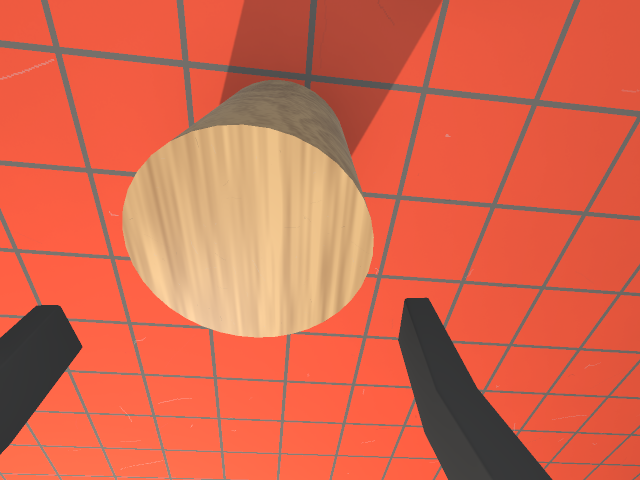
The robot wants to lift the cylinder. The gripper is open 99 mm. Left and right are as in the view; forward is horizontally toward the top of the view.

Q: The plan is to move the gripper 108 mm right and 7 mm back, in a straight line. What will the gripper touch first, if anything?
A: The cylinder

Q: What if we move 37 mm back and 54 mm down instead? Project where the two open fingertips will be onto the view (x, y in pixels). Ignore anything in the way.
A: (167, 300) and (367, 297)
